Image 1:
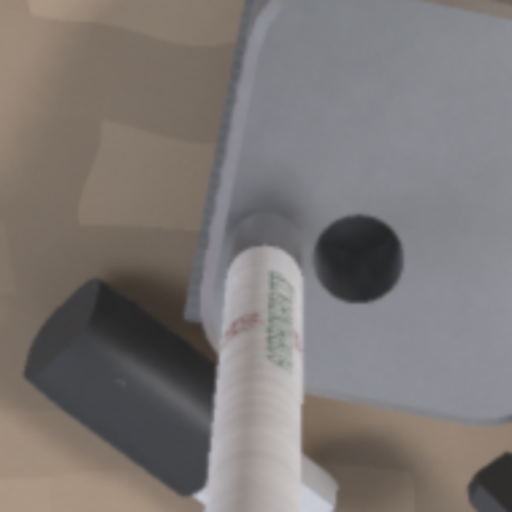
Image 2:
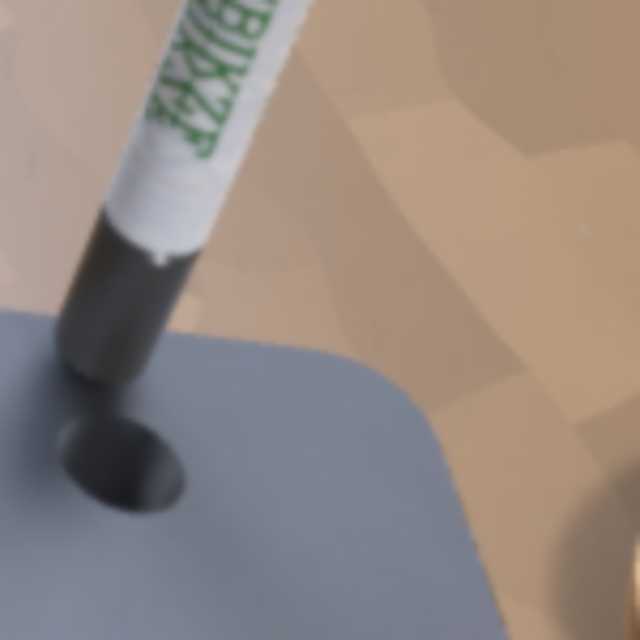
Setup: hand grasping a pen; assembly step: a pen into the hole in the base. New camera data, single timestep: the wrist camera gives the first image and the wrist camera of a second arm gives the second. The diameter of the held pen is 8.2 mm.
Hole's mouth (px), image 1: [358, 259]
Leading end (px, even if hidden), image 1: [266, 245]
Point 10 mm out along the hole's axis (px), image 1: [359, 282]
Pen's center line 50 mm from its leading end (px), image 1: [259, 389]
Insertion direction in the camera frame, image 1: [-0.01, -0.40, 0.92]
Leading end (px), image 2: [98, 353]
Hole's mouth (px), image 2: [122, 463]
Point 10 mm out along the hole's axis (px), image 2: [166, 371]
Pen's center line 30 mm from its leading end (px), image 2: [226, 51]
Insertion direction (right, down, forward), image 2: [-0.36, 0.57, 0.74]
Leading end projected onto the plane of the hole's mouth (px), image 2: [94, 363]
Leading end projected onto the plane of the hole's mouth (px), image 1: [266, 242]
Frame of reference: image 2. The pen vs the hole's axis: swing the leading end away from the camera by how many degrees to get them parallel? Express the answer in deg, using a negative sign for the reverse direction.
-1.1
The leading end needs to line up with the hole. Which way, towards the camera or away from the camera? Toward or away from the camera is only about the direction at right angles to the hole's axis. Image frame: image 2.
Towards
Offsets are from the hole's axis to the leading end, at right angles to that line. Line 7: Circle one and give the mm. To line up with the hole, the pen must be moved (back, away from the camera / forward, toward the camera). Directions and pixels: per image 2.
Forward, toward the camera, 9.4 mm
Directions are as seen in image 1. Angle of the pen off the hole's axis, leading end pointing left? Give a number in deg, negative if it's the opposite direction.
0.2
